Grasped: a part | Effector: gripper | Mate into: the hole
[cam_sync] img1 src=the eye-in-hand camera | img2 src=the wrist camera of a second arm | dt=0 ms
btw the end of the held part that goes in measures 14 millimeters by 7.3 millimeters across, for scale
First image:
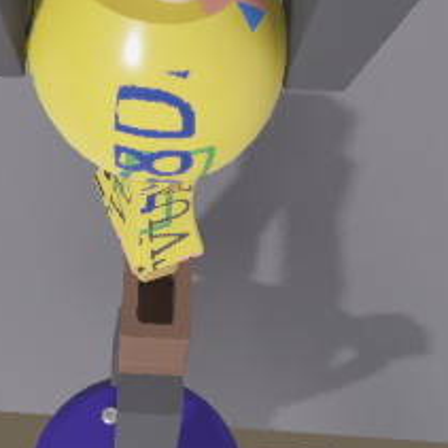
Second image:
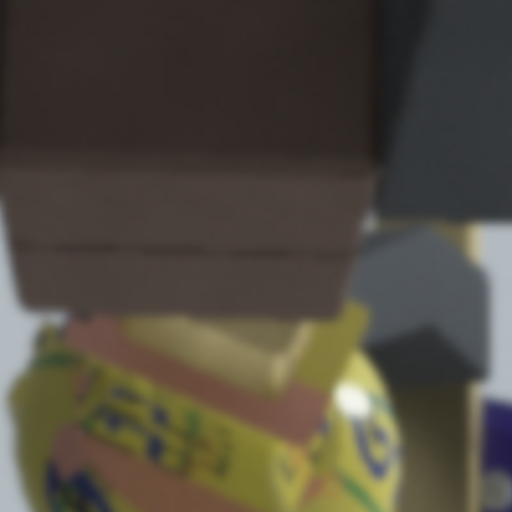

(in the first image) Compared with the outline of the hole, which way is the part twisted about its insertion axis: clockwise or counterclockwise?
It's twisted counterclockwise.
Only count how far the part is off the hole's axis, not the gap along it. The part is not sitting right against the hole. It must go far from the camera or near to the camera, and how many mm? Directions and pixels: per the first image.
Far from the camera, by 3.0 mm.
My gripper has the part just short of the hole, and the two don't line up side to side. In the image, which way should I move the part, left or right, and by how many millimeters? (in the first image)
Right, 2.8 mm
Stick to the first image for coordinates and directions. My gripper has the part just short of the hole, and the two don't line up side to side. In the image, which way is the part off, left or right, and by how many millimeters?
Left, 2.8 mm
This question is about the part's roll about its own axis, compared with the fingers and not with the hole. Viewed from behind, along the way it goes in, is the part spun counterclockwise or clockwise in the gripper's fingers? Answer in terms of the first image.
counterclockwise
